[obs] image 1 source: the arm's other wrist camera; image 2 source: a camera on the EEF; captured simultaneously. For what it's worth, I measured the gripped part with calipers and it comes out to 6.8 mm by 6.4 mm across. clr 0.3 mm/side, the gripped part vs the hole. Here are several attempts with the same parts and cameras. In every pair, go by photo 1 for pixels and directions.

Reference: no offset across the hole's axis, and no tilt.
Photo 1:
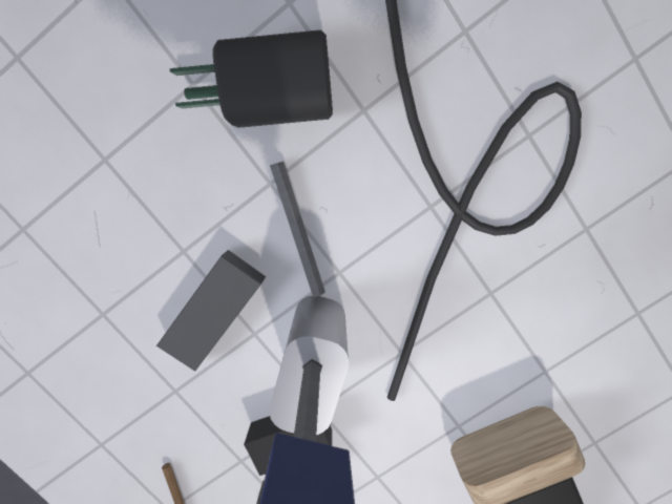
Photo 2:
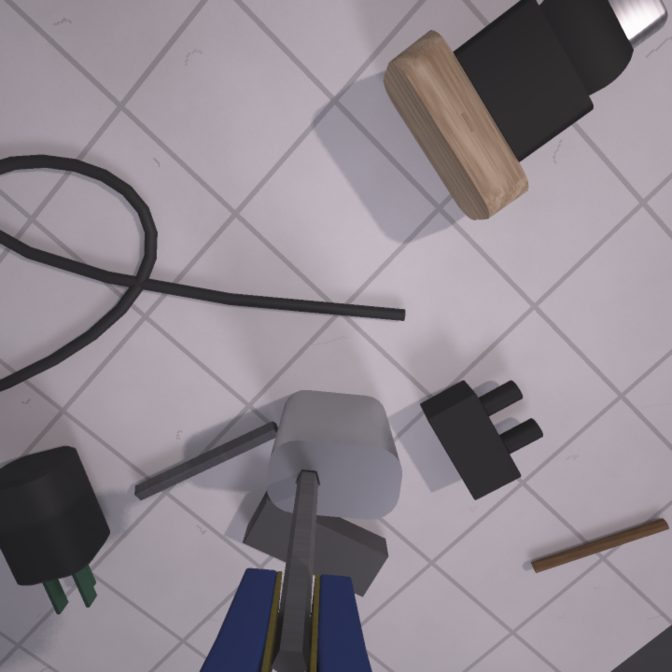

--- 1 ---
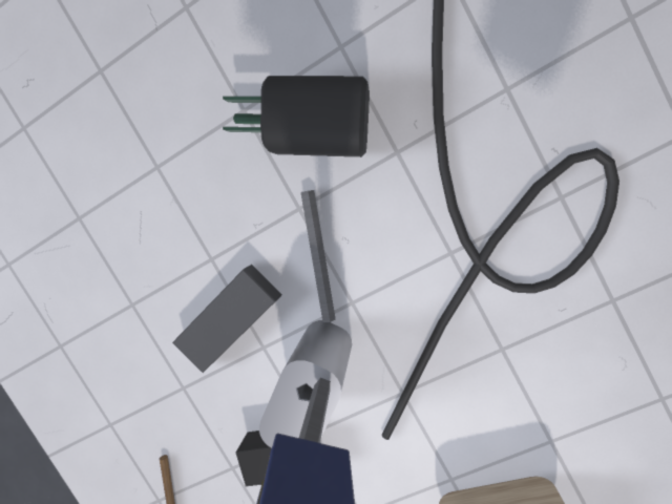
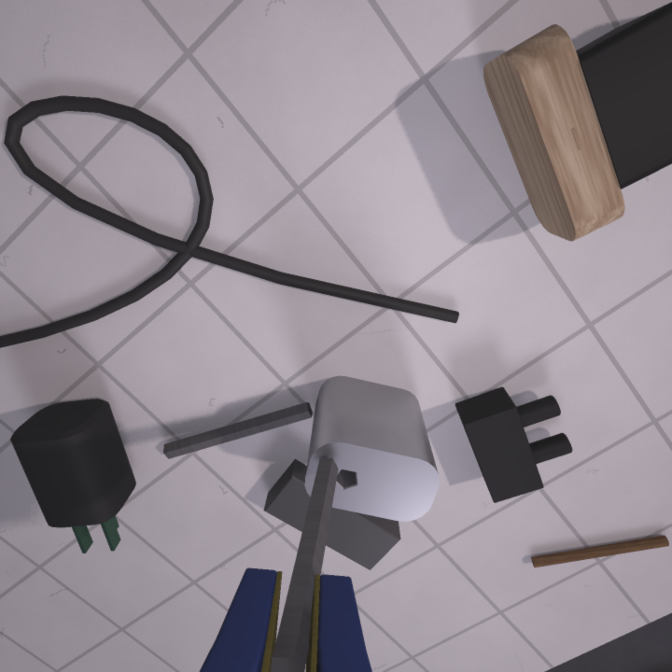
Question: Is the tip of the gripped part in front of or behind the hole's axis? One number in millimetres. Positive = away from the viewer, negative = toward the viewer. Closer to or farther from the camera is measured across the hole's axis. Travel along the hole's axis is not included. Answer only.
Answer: -7

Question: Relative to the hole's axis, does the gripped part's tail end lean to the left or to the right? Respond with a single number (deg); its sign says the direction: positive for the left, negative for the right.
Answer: -2

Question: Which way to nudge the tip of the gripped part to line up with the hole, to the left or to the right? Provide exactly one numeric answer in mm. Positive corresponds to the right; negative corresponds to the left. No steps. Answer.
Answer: -6

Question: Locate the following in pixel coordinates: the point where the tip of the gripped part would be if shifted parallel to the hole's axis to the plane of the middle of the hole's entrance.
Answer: (323, 383)

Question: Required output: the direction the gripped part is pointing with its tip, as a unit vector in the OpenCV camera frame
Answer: [0.07, -0.10, 0.99]

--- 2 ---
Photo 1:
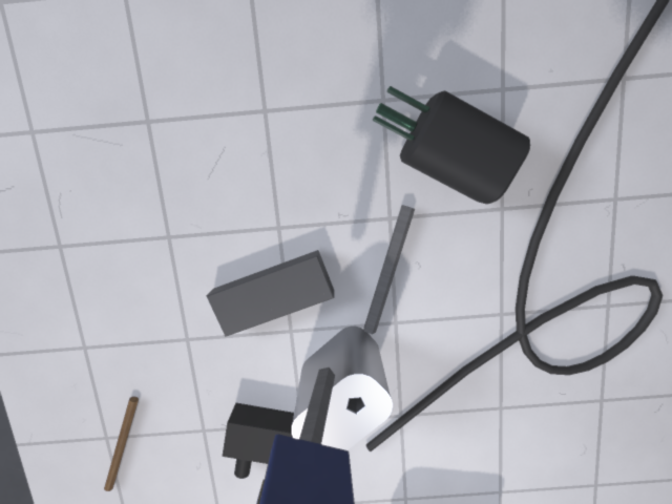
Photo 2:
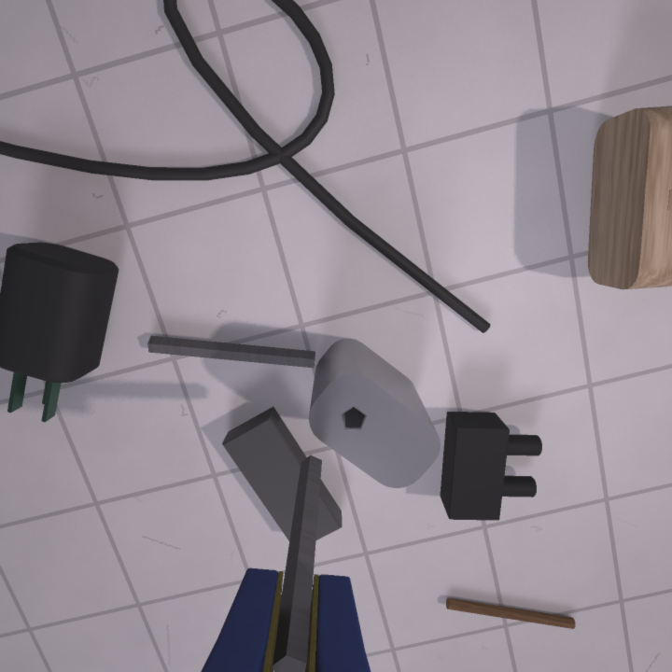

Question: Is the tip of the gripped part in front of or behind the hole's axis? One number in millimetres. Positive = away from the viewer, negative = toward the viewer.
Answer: -16

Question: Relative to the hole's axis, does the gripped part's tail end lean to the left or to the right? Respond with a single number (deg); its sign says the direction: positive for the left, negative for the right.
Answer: 5

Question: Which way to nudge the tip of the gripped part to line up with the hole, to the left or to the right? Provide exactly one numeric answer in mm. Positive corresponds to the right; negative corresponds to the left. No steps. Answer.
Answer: 12

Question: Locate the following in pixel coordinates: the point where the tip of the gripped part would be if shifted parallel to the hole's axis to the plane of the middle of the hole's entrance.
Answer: (326, 371)

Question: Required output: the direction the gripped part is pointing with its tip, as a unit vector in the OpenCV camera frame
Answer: [0.10, -0.18, 0.98]

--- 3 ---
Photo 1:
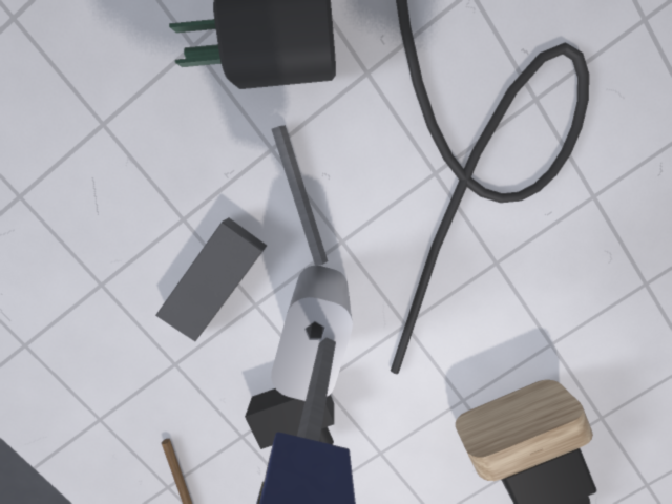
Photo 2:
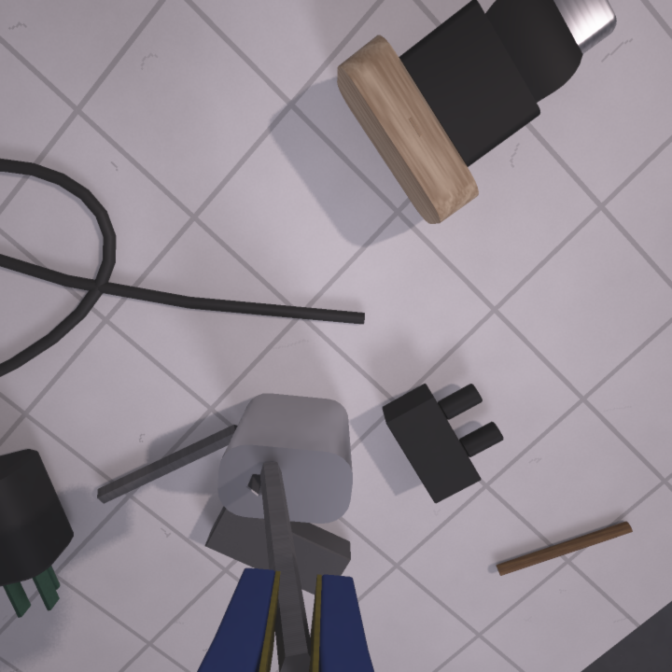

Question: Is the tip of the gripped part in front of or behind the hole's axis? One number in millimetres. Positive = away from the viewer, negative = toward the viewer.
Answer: 5

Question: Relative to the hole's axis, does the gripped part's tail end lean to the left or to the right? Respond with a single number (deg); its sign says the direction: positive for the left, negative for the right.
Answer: 5

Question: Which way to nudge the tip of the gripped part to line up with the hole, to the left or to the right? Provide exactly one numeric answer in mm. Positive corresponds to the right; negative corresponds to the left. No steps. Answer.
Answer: -5

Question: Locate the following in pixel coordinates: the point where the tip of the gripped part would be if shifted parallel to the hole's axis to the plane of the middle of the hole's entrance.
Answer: (328, 343)

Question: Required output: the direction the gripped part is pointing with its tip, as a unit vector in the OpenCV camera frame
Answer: [0.10, -0.39, 0.91]

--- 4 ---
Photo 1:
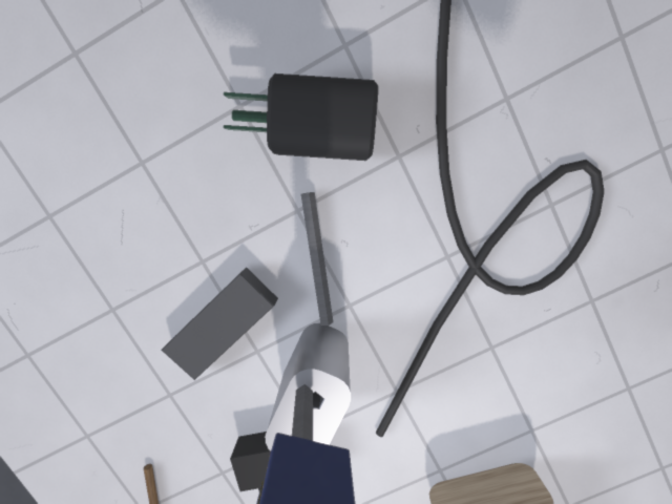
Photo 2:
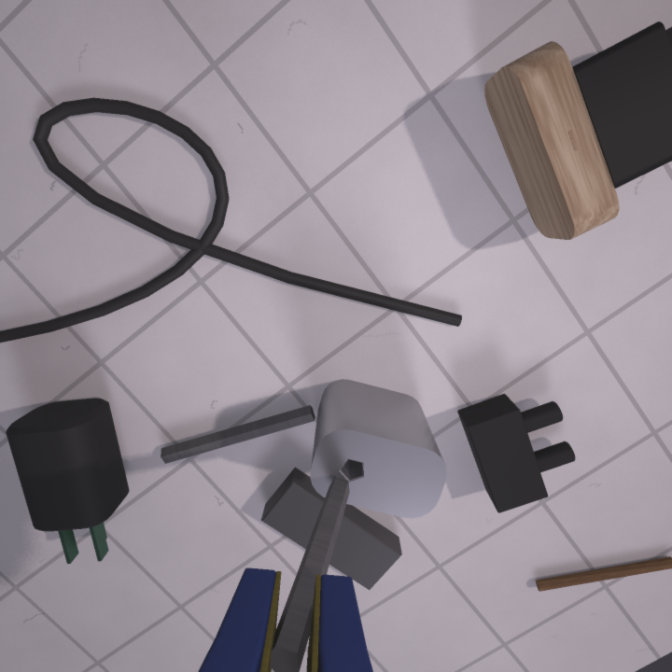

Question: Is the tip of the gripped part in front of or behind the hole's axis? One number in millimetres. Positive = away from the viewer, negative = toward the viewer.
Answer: -4

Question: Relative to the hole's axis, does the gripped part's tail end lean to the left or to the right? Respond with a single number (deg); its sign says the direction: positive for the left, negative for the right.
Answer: -3

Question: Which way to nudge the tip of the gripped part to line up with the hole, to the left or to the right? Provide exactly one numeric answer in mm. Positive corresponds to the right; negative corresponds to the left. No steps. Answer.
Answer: 5

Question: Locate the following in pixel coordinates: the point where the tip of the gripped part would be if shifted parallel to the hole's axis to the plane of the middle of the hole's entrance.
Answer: (304, 390)

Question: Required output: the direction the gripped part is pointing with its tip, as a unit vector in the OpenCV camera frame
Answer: [-0.06, -0.05, 1.00]

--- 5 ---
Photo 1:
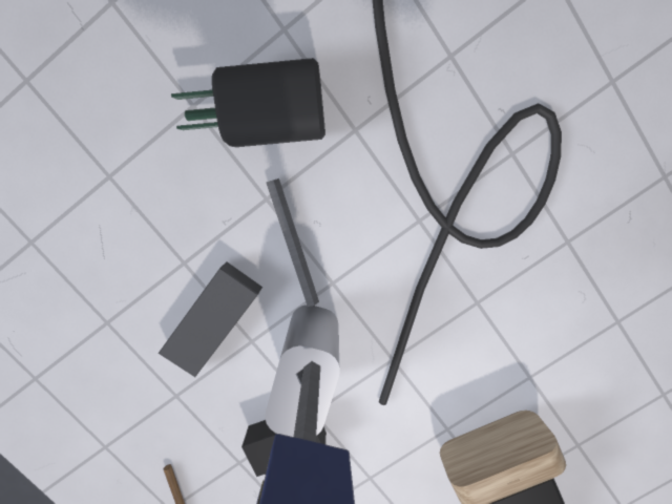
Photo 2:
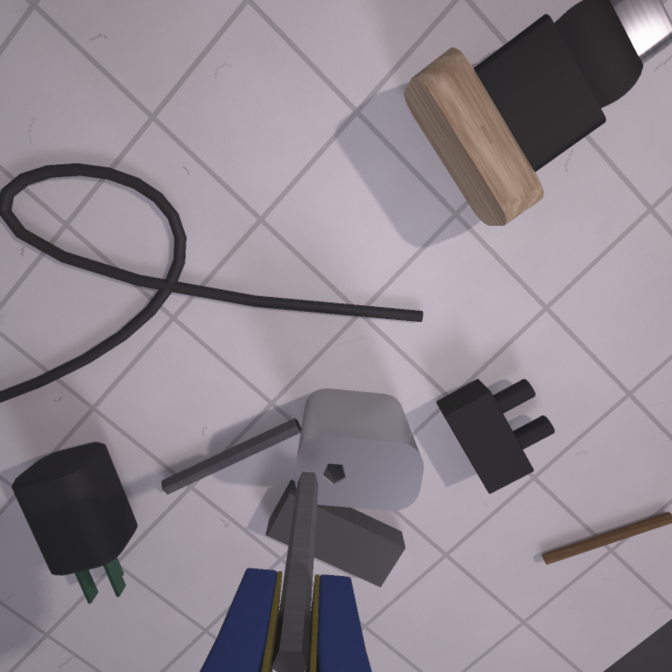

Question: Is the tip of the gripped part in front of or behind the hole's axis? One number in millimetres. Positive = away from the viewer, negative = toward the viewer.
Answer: -8

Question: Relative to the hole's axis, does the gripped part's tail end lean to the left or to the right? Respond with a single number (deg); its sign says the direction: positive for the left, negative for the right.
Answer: 0

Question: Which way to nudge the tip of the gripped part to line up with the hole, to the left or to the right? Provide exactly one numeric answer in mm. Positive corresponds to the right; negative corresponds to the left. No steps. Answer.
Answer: -2

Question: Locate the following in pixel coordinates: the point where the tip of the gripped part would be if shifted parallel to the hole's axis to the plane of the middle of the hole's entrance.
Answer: (313, 358)

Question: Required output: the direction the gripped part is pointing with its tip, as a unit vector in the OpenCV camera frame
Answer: [-0.01, -0.22, 0.98]
